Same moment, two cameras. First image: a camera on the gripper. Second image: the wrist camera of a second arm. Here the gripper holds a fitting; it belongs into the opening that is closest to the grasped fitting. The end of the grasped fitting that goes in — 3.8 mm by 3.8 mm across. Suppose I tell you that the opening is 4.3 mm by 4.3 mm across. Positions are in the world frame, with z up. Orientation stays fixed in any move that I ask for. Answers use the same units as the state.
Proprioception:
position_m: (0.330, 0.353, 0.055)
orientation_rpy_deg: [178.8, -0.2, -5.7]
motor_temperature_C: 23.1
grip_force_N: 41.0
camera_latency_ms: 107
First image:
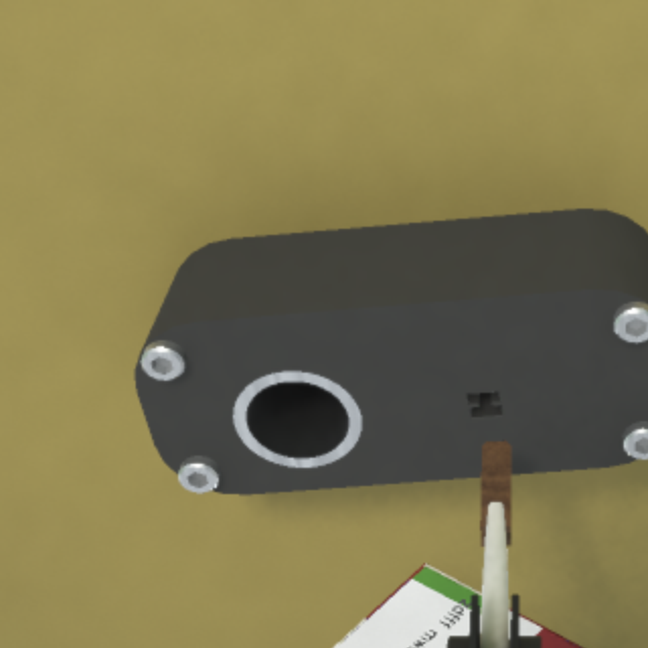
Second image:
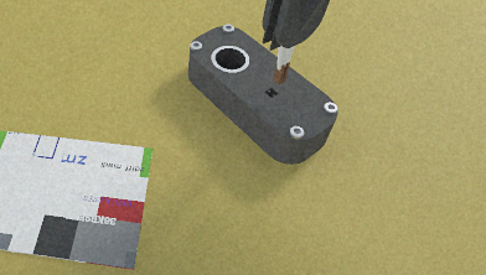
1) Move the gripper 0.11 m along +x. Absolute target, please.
(0.440, 0.353, 0.055)

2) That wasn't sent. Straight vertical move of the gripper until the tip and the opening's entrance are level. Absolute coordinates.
(0.330, 0.353, 0.047)

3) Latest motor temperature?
23.1 C
